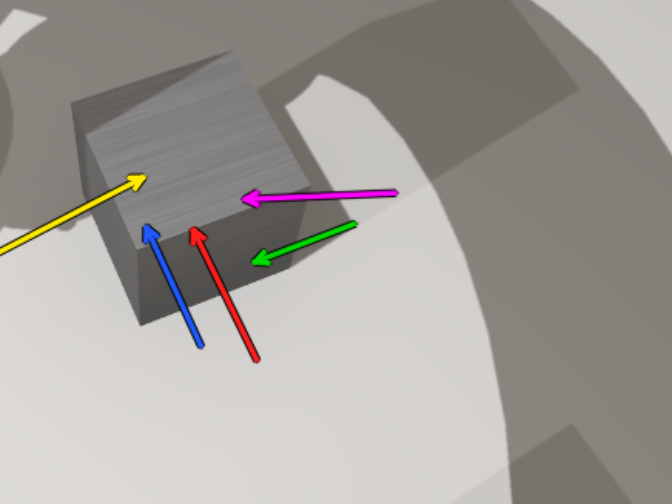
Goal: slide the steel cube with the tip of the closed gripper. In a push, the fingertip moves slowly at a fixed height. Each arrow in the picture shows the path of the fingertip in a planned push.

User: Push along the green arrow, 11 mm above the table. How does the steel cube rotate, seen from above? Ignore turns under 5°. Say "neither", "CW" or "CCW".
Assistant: CW
